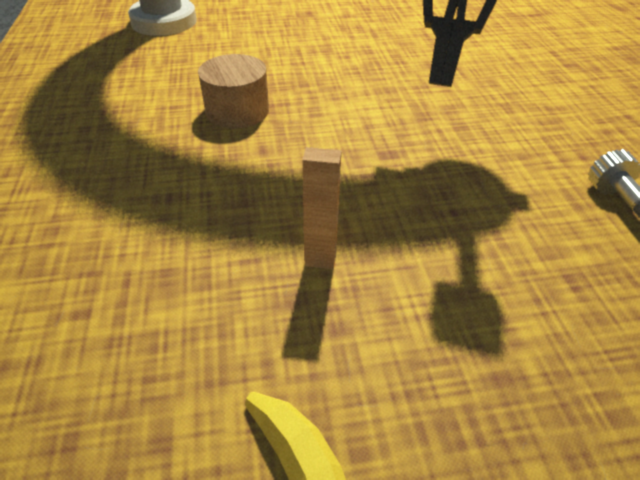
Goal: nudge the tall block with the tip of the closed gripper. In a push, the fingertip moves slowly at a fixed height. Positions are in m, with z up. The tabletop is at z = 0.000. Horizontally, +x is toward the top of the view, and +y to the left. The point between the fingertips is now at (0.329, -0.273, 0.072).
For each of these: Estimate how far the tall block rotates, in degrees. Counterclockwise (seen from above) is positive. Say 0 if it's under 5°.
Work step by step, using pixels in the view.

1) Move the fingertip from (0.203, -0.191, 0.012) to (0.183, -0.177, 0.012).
Center of mass: (321, 213)
Path: (349, 233) to (332, 252)
Looking along the push, its line passes 0.009 m left of the center of mass.
Pushing on the left turns it clockwise.
Answer: -55
